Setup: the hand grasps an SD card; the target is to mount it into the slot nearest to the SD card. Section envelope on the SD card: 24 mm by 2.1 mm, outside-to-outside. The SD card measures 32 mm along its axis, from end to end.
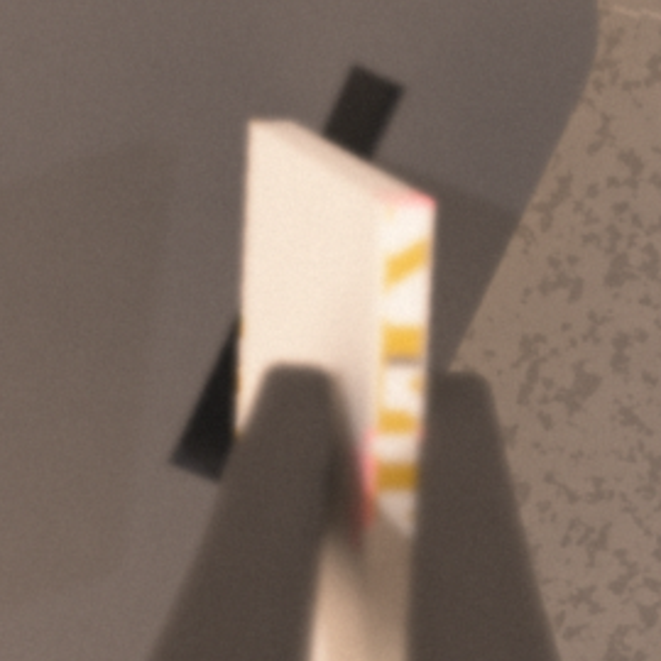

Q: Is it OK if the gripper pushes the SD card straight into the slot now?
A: No. Swing the SD card's back end 11.8° left and 8.1° to the far side, pivoting on its leading end. Roll it 21.3° clockwise, as seen from its back end. Shift the SD card 1 mm right and 2 mm to the near side. Then push it straight in.
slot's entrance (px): (285, 280)
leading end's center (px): (260, 349)
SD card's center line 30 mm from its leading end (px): (382, 484)
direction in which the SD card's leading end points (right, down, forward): [-0.20, -0.11, 0.97]
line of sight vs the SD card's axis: 14.5°
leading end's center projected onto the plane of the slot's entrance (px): (268, 310)
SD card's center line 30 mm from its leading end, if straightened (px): (215, 555)
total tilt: 14.3°
